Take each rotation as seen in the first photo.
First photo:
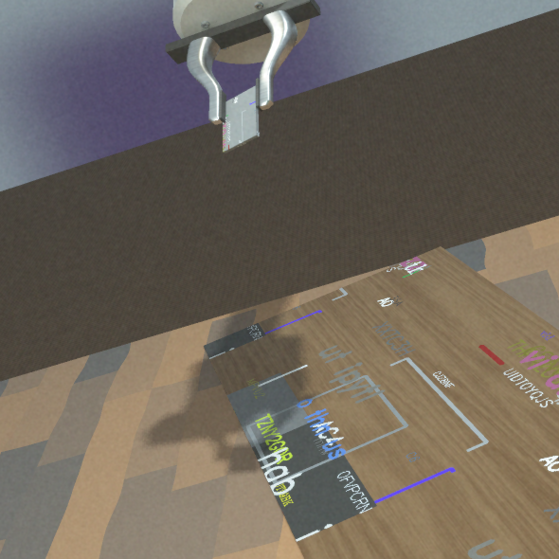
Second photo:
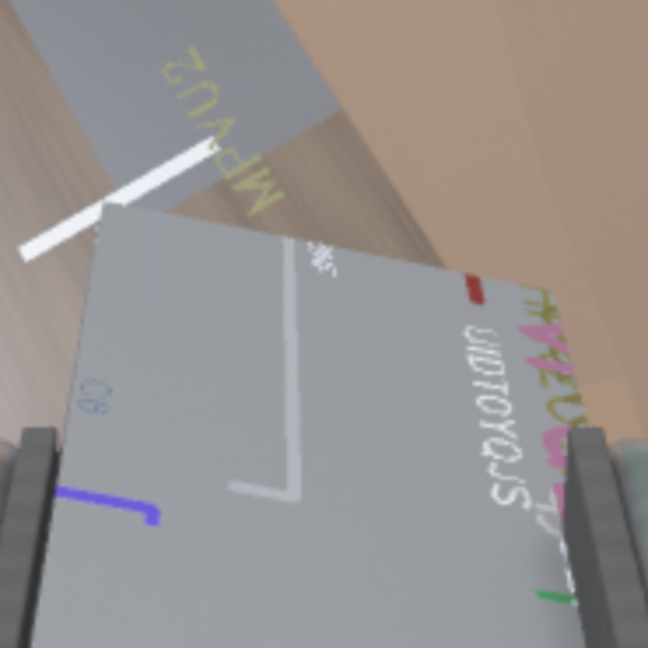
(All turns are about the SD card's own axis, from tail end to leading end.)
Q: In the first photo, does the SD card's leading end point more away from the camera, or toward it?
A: toward

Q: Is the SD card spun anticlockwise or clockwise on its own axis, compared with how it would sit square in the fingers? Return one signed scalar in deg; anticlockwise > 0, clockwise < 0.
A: 13

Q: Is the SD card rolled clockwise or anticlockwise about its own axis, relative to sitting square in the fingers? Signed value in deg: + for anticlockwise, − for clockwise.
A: 13
